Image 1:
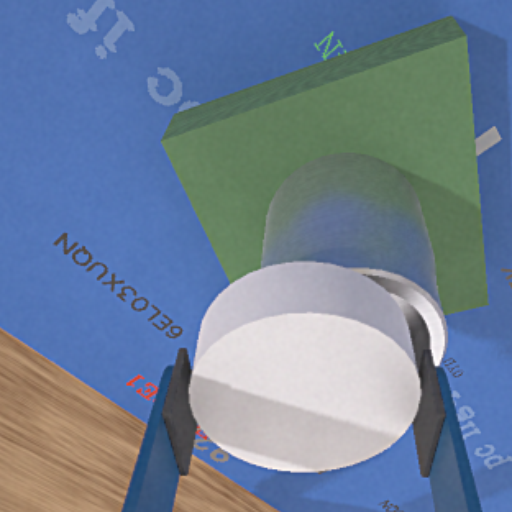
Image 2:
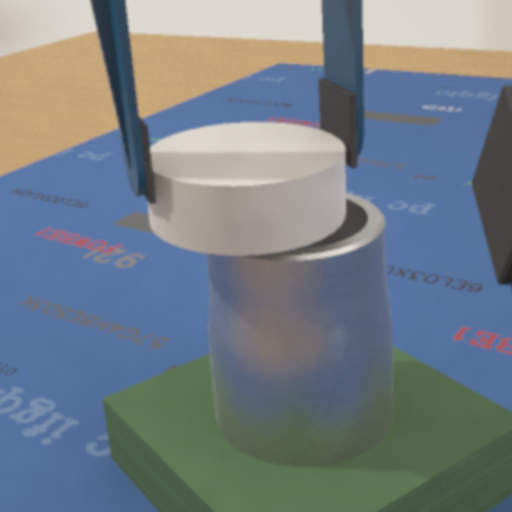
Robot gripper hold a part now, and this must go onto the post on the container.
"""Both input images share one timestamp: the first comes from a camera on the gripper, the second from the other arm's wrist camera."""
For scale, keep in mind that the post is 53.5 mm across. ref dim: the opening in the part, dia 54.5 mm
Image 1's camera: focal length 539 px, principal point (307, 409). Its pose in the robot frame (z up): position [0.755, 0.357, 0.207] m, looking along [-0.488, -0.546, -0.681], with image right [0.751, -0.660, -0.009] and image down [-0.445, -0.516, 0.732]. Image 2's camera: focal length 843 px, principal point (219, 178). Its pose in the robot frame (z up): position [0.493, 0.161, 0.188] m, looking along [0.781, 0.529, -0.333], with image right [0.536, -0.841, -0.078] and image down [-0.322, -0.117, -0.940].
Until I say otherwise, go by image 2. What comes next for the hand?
Shift the part 14 mm right and 2 mm away from the camera. Then slide it straight on.
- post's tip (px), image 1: (352, 352)
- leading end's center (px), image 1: (304, 352)
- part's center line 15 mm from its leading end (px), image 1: (304, 391)
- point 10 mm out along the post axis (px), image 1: (354, 377)
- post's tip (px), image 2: (293, 218)
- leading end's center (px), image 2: (247, 214)
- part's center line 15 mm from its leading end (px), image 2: (244, 166)
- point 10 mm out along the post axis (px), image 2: (291, 187)
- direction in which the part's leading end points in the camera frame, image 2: [0.06, 0.94, 0.34]
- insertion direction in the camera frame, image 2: [0.08, 0.94, 0.33]
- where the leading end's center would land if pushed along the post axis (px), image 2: (247, 223)
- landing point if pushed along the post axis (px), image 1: (304, 345)
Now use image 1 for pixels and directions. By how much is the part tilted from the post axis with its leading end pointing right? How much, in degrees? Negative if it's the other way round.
-1
